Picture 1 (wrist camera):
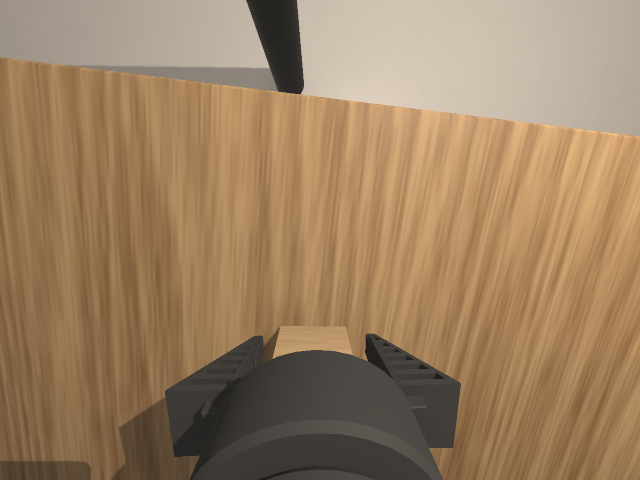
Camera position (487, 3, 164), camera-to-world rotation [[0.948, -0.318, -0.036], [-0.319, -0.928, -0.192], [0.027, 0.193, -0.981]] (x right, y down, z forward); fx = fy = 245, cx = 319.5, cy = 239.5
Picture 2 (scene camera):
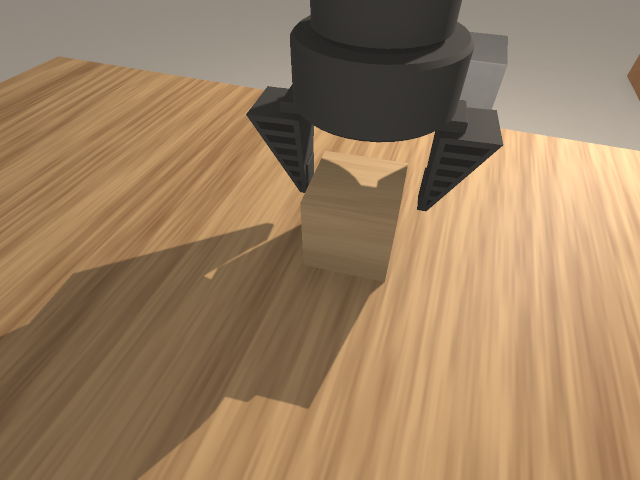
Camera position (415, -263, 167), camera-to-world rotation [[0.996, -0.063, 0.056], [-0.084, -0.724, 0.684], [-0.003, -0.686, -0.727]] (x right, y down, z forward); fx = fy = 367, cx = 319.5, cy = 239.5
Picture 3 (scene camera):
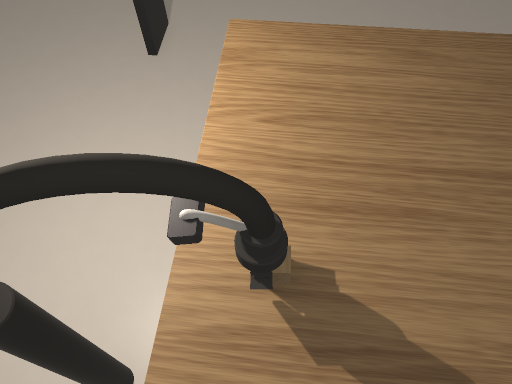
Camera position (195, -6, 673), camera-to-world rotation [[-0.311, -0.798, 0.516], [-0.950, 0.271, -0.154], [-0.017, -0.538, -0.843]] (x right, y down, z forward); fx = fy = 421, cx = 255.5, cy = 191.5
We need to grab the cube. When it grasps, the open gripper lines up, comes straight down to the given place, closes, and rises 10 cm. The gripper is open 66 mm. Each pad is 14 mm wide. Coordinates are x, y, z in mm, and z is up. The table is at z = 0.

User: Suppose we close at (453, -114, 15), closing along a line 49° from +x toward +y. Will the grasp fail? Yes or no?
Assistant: No
